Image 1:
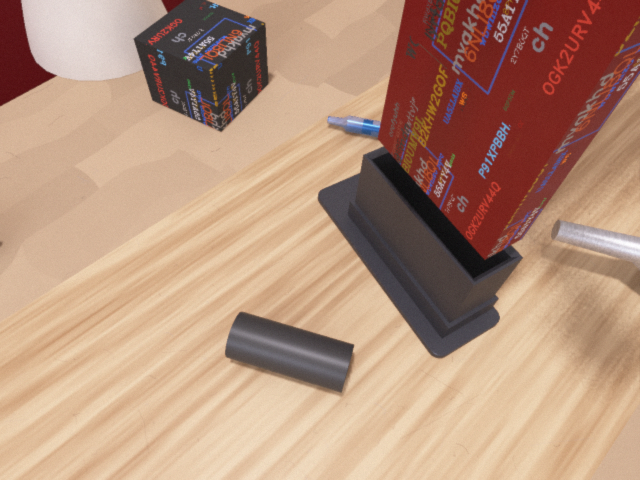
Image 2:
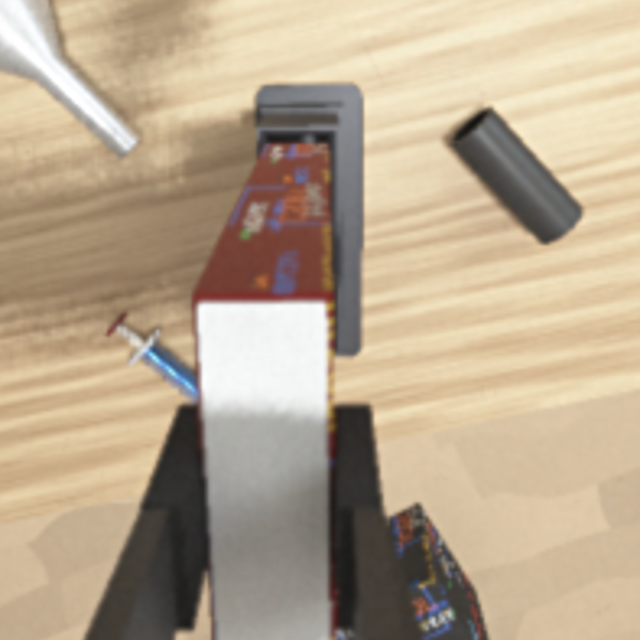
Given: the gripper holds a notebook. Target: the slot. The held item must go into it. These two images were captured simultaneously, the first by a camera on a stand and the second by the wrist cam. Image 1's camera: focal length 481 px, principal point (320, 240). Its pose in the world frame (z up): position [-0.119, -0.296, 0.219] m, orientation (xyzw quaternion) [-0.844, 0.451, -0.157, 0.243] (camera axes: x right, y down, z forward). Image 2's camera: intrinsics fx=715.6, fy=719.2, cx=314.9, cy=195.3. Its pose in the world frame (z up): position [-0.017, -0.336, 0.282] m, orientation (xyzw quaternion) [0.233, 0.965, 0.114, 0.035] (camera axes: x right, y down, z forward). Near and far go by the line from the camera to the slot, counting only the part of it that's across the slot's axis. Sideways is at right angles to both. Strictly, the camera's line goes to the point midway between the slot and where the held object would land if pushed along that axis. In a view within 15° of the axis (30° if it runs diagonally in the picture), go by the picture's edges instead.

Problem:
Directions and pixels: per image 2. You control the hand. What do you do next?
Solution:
It's lined up and straight, so slide it straight in.
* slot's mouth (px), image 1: (437, 202)
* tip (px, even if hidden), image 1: (444, 187)
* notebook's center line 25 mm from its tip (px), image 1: (461, 145)
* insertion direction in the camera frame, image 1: [-0.05, 0.55, 0.83]
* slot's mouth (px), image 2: (300, 245)
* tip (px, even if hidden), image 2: (299, 255)
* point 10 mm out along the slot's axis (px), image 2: (299, 255)
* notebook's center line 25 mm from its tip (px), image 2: (296, 283)
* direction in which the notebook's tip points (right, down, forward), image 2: [0.01, -0.24, 0.97]
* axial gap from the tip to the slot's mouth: 10.4 mm
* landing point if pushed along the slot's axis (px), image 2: (300, 245)
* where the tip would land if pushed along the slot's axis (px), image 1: (437, 202)
